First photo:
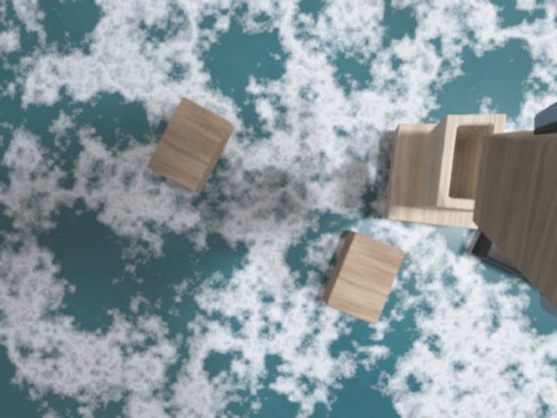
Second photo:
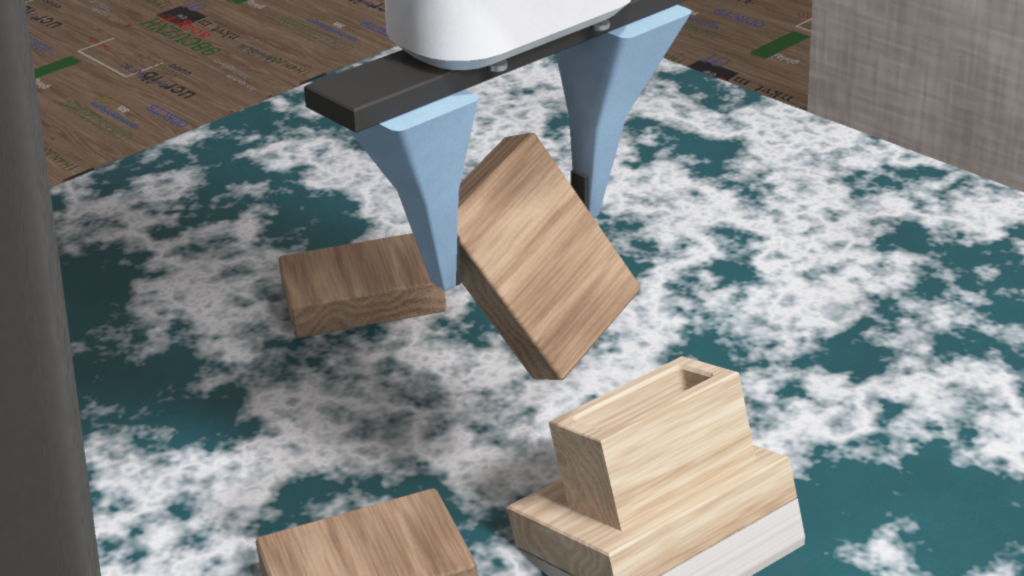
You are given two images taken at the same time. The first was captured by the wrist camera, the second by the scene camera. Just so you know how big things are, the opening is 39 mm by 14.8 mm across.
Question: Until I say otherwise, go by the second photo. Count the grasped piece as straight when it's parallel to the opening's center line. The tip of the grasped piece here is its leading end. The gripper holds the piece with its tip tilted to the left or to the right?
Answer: The tip is tilted to the right.
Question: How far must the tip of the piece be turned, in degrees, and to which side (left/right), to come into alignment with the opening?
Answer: 20.5 degrees, left
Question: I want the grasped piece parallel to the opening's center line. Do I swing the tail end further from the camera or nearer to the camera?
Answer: further
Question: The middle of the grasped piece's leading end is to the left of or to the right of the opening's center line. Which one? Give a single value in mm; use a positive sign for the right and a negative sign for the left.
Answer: -11.0
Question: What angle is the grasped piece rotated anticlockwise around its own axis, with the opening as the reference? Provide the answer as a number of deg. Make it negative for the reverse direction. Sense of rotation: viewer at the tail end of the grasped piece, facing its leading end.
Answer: 7.3
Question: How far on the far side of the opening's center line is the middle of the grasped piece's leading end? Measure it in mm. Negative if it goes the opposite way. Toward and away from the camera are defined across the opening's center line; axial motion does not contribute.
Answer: -7.1
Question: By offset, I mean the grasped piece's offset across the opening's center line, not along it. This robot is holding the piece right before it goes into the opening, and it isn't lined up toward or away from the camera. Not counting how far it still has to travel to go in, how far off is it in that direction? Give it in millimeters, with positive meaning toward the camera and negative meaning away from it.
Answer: +7.1 mm
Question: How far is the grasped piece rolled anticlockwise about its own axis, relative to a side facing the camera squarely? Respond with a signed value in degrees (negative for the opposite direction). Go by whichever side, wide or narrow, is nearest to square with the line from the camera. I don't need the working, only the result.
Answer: 30.4
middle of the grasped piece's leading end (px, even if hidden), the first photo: [498, 180]
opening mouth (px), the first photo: [470, 161]
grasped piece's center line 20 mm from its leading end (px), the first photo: [525, 192]
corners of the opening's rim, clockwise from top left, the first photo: [457, 124], [492, 124], [482, 200], [448, 197]
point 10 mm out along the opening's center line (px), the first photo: [481, 157]
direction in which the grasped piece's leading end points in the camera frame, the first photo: [0.41, -0.32, 0.85]
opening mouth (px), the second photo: [643, 396]
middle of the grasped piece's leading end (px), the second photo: [588, 334]
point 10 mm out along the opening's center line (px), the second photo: [636, 363]
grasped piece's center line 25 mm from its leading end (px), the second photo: [539, 265]
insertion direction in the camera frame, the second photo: [0.22, 0.92, 0.31]
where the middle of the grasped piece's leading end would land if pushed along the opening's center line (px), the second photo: [607, 414]
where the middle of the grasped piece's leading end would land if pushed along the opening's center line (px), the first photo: [467, 186]
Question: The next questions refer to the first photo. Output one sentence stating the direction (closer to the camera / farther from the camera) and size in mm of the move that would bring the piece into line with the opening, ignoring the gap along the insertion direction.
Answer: Move it 5.5 mm farther from the camera.
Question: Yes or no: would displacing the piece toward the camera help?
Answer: No
